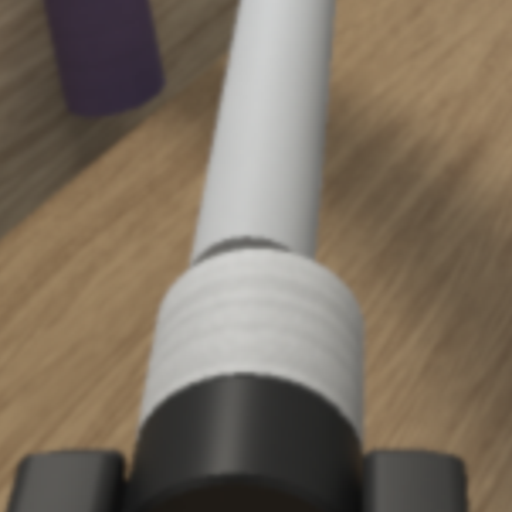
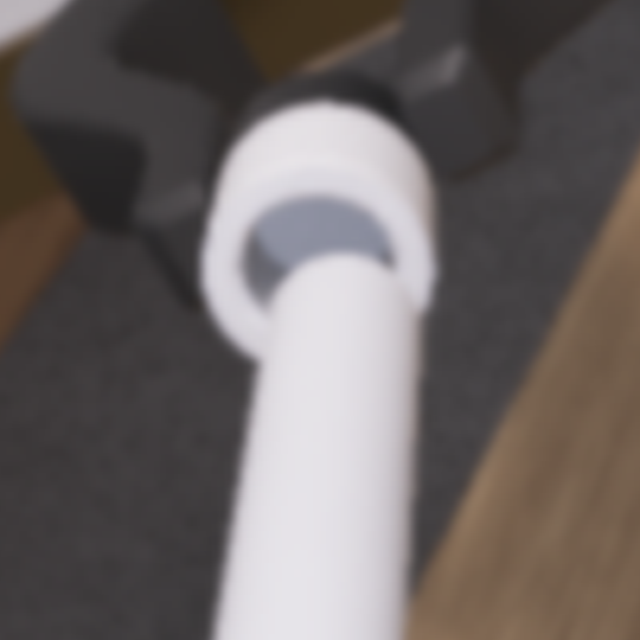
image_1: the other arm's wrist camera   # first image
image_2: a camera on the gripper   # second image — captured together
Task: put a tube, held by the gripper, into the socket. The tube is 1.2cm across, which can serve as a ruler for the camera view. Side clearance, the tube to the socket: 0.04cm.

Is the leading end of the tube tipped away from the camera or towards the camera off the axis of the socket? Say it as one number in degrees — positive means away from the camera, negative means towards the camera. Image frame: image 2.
-1

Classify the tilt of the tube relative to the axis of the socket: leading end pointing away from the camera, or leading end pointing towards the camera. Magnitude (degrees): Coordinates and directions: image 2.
Towards, 1°

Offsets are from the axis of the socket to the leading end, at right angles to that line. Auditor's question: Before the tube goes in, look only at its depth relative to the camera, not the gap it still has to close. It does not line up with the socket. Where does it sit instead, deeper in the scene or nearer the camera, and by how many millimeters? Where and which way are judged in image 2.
Deeper in the scene, 0.8 mm

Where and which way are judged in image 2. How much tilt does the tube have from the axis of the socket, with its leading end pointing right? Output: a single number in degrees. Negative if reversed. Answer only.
0
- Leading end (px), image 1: (249, 288)
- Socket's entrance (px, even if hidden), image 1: (261, 332)
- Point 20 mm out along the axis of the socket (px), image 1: (275, 187)
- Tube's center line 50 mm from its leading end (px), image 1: (287, 9)
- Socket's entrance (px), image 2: (318, 271)
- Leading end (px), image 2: (344, 324)
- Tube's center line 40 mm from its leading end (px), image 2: (316, 588)
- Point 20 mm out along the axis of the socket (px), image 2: (304, 378)
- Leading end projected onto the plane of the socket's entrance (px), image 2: (348, 283)
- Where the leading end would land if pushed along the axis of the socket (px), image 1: (242, 351)

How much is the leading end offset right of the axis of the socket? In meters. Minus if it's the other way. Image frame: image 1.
-0.0015

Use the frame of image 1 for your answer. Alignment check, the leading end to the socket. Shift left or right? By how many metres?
Right, 0.0015 m
